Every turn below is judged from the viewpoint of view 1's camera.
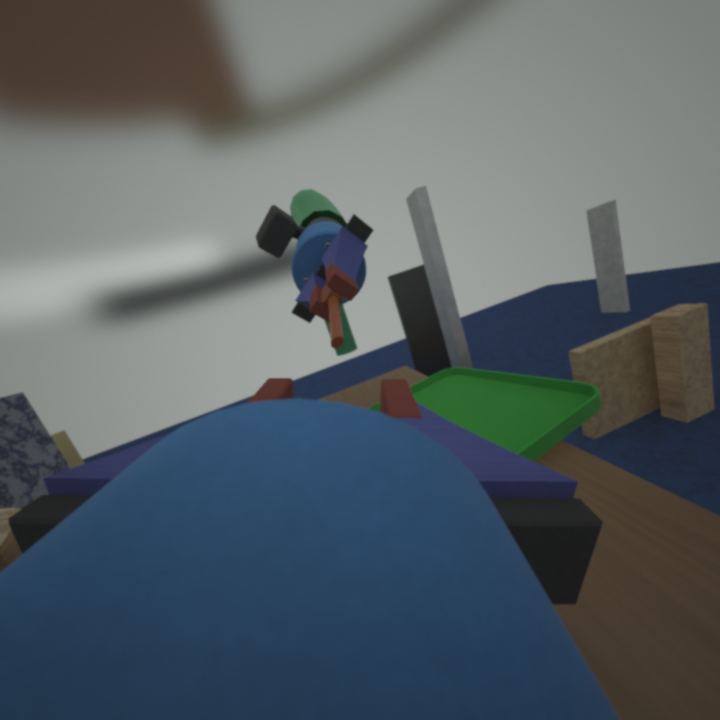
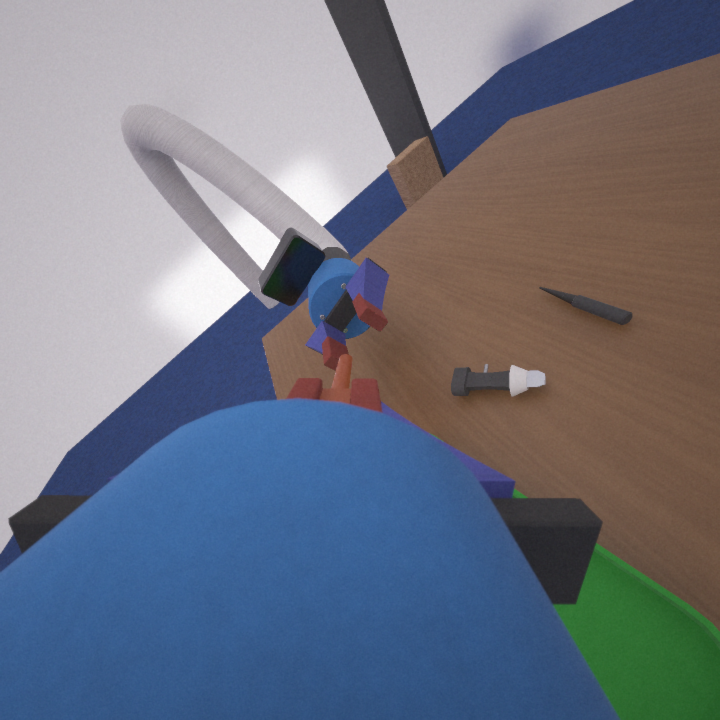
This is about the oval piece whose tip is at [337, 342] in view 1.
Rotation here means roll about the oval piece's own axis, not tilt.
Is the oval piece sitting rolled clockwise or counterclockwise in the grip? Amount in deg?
1.4 deg clockwise
